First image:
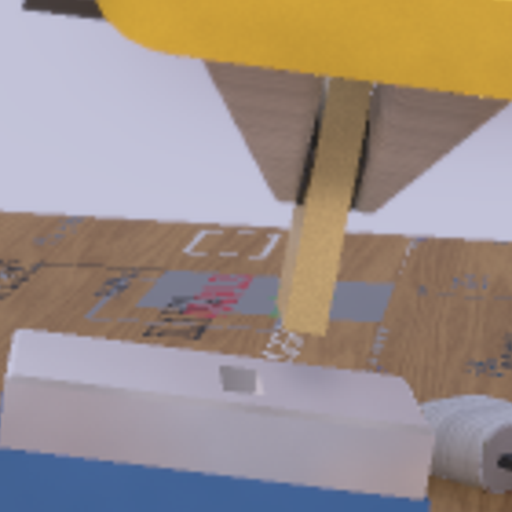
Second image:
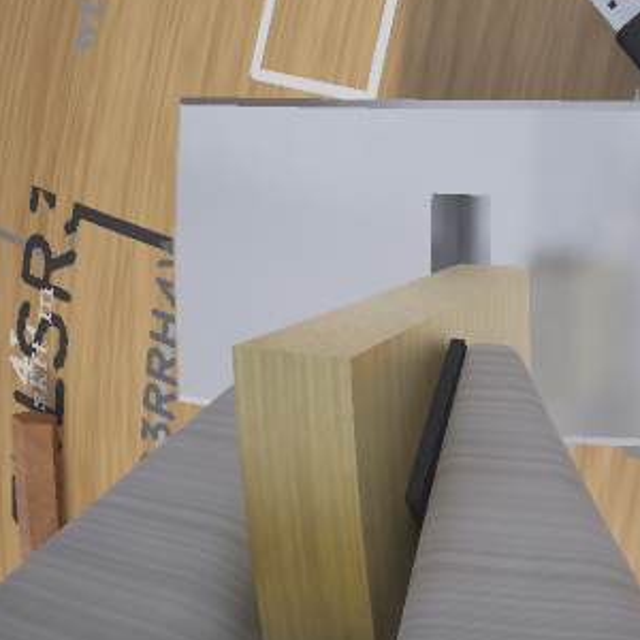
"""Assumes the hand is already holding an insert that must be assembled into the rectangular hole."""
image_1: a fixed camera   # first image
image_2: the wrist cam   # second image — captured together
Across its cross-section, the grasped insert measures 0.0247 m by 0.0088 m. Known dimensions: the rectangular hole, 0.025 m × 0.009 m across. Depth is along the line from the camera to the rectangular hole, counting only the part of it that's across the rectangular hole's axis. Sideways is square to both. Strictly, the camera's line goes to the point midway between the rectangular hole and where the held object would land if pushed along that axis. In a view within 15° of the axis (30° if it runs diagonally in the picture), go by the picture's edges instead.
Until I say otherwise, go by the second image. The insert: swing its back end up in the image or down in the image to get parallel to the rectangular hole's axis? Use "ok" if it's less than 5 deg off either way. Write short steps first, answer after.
Tip at [495, 362]
50 mm back along its center line: [343, 494]
If it were straight, that would be at [323, 469]
The difference has a component of 31.0 px down in the image
At about 13.46 px/mm, that's 31.0 / 13.46 = 2.3 mm
Its back end leans asin(2.3 / 50) = 3° that way, so its tip points up in the image
Answer: ok
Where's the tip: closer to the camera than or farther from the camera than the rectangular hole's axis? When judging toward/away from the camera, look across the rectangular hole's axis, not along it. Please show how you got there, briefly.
The second image: tip at [495, 362], rectangular hole at [460, 281]
The first image: tip at [300, 318], rectangular hole at [241, 380]
Let g be the gap along the axis, d the offset away from the second image's camera, and s the offset downward in the second image
s ≈ 11.9 mm
In the second image it looks -1.4 mm out along the axis: 0.31 g + 0.94 d - 0.13 s = -1.4
In the first image it looks 14.8 mm out along the axis: 0.98 g - 0.11 d - 0.19 s = 14.8
Solving: g = 16.8 mm, d = -5.4 mm
Answer: Closer
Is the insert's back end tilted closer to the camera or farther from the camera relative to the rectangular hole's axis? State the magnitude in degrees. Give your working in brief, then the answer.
Tip at [495, 362]
50 mm back along its center line: [343, 494]
If it were straight, that would be at [323, 469]
The difference has a component of 6.4 px closer to the camera
At about 11.18 px/mm, that's 6.4 / 11.18 = 0.6 mm
Its back end leans asin(0.6 / 50) = 1° that way, so its tip points farther from the camera
Answer: Closer, 1 deg
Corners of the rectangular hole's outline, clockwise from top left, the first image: [218, 364], [258, 370], [265, 395], [223, 390]
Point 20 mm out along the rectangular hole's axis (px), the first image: [254, 290]
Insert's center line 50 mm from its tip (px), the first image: [344, 85]
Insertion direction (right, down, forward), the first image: [-0.13, 0.95, 0.29]
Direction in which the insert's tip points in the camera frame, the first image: [-0.16, 0.93, 0.32]
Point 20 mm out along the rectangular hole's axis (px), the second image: [412, 293]
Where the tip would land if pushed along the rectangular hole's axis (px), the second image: [526, 343]
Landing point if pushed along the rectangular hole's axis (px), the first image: [288, 394]
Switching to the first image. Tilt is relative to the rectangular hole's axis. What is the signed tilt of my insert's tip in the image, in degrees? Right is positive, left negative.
-2°
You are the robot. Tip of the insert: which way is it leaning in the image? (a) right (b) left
b
